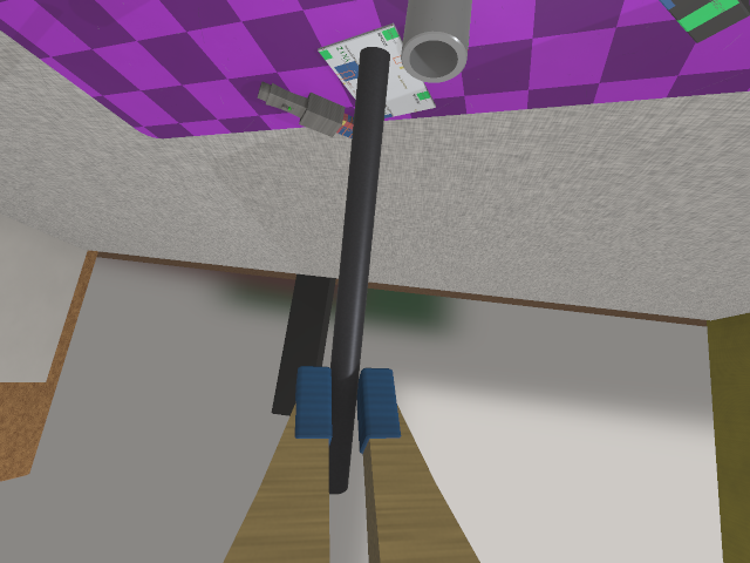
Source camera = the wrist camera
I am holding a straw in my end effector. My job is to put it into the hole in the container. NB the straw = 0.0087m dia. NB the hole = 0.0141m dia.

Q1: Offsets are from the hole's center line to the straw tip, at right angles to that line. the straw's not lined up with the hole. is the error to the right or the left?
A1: to the left
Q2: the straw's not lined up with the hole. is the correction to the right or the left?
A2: to the right
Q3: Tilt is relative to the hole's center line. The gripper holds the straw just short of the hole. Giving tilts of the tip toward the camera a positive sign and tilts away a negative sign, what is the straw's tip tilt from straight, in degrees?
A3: +17°
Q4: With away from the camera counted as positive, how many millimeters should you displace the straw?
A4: 1.6 mm
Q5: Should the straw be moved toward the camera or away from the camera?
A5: away from the camera
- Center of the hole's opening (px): (433, 60)
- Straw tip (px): (375, 54)
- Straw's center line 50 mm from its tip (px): (358, 229)
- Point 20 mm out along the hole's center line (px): (426, 119)
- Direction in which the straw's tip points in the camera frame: [0.10, -0.99, -0.05]
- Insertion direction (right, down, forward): [0.13, -0.96, 0.24]
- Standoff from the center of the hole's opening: 2.3 mm
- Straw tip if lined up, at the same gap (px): (432, 66)
